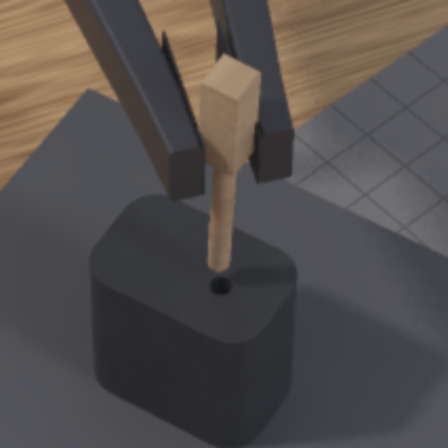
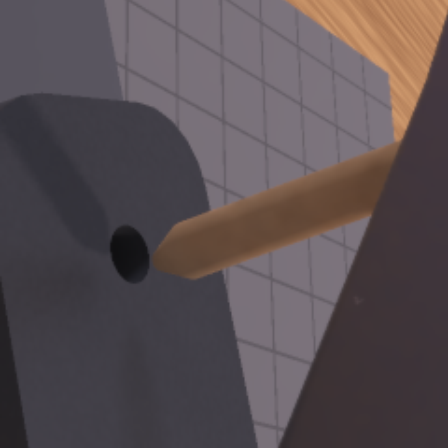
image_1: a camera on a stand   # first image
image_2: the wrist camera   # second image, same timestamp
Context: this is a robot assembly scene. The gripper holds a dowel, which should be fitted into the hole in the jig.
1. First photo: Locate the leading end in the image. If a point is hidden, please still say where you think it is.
(218, 269)
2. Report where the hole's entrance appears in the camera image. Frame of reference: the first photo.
(220, 285)
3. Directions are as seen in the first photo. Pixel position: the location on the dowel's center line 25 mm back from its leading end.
(222, 207)
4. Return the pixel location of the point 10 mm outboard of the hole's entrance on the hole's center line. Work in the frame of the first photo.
(221, 260)
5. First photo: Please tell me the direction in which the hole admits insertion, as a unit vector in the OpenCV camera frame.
[-0.01, 0.65, 0.76]
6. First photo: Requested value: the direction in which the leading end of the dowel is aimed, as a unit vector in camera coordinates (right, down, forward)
[-0.03, 0.62, 0.79]
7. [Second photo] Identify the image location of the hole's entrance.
(130, 254)
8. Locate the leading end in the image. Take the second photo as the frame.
(158, 261)
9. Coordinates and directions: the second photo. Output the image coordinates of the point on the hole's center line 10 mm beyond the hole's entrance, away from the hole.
(219, 225)
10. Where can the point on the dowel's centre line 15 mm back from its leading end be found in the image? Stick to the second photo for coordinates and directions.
(296, 210)
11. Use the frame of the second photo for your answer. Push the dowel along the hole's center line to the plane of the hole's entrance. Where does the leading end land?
(124, 272)
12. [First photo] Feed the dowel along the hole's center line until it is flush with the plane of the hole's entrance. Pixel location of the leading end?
(217, 279)
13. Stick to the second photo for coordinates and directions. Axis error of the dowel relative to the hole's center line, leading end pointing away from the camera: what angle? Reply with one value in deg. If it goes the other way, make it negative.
-1
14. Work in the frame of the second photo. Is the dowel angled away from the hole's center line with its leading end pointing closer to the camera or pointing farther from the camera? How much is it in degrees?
1 degree closer
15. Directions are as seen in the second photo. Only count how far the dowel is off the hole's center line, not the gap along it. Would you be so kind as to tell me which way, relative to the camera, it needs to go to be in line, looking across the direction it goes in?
Away from the camera
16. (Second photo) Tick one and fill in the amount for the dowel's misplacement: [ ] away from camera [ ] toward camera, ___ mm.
Toward camera, 2 mm
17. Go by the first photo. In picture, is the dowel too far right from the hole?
No
